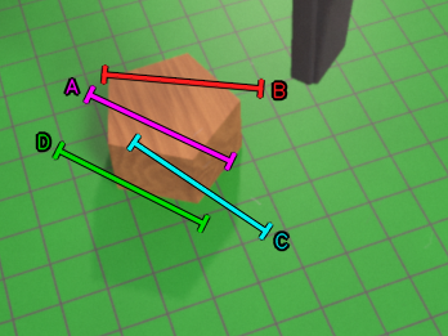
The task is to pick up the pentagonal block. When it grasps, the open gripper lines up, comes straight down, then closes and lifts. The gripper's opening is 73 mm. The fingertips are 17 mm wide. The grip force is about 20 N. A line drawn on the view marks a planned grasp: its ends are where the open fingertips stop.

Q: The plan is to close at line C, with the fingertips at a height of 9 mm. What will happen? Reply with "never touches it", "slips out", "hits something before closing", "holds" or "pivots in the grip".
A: hits something before closing
